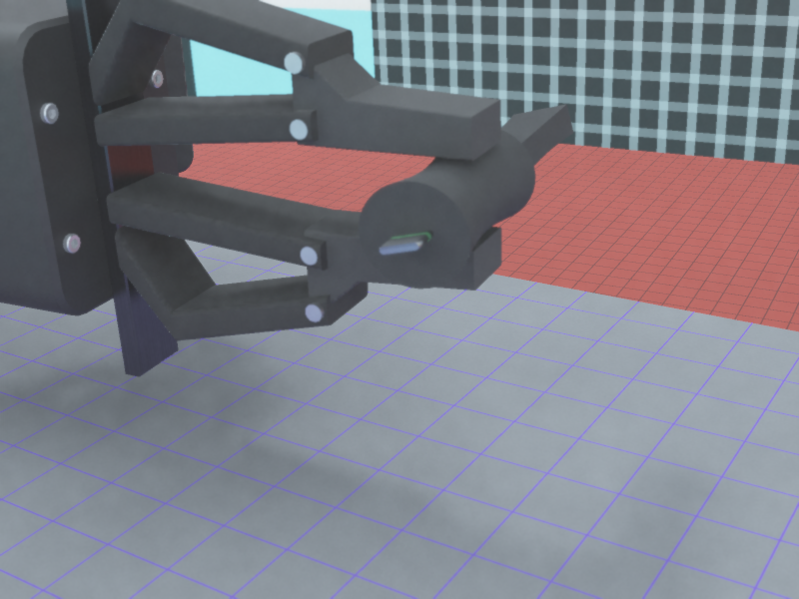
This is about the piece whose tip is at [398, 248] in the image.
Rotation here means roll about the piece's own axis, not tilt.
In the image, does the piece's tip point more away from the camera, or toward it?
Toward
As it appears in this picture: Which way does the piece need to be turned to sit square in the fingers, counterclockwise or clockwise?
Clockwise
